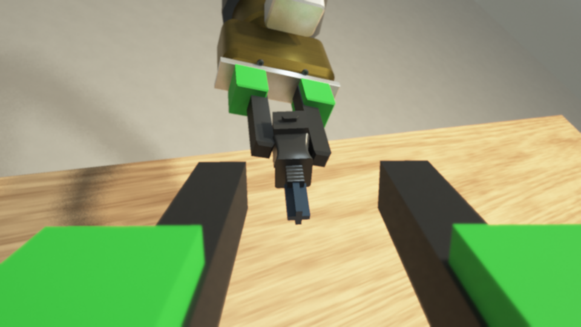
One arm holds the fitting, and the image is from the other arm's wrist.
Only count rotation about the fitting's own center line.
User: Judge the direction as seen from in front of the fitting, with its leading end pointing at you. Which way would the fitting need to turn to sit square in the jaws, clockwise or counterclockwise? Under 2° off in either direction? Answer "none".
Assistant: Clockwise
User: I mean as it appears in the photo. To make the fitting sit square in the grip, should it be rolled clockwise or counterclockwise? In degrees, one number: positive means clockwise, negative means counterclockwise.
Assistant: 16
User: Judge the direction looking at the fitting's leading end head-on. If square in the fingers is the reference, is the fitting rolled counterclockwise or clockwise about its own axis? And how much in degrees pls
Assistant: 16° counterclockwise
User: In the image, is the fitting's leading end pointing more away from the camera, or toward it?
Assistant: Toward
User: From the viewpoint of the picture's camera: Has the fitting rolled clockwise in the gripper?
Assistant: No
